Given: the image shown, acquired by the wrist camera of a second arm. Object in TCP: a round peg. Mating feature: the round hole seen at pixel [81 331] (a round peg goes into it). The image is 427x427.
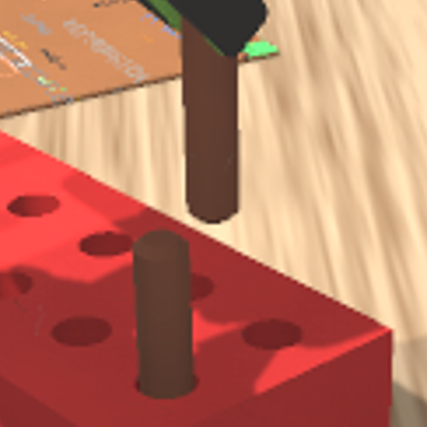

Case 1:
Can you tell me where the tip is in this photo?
(213, 216)
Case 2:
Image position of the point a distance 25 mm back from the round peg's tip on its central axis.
(209, 54)
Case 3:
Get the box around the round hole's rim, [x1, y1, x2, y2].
[51, 316, 112, 346]
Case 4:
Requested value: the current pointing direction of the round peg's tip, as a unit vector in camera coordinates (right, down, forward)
[0.05, 0.83, 0.55]
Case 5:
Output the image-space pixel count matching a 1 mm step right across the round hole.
6.6
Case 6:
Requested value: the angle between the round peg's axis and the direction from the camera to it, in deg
64.0°
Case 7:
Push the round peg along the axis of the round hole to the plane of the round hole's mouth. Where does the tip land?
(216, 313)
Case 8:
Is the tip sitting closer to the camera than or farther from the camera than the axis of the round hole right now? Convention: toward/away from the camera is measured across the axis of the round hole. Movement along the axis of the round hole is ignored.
Farther
